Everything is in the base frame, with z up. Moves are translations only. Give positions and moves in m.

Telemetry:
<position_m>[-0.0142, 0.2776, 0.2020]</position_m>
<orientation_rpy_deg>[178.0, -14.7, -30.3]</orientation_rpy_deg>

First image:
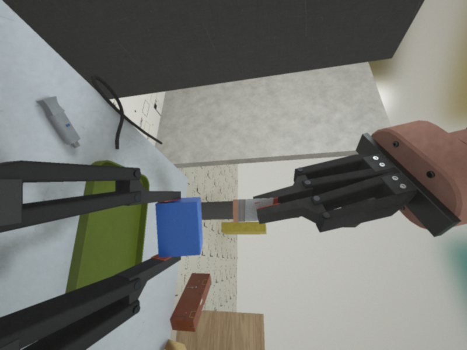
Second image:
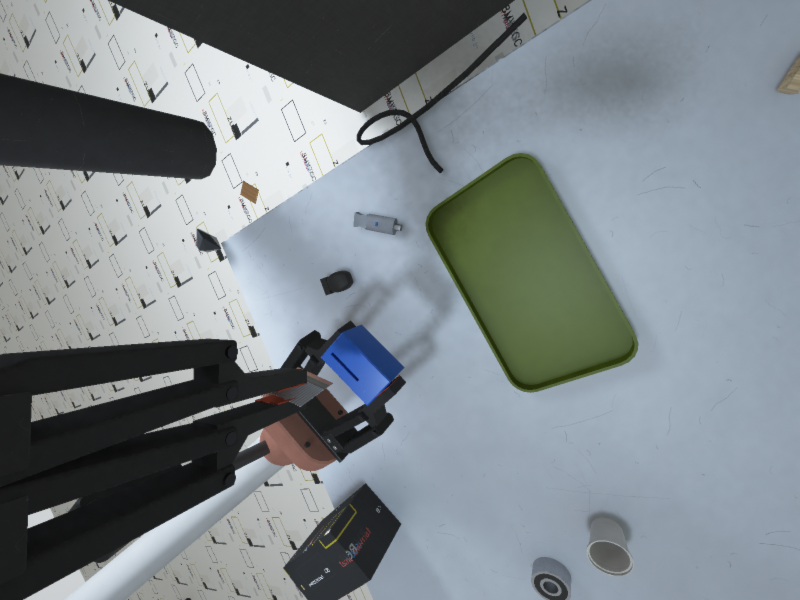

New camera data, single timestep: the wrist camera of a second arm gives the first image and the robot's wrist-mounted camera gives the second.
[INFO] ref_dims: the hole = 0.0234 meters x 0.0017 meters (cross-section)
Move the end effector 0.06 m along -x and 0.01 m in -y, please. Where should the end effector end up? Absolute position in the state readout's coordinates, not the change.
[-0.0742, 0.2676, 0.2020]
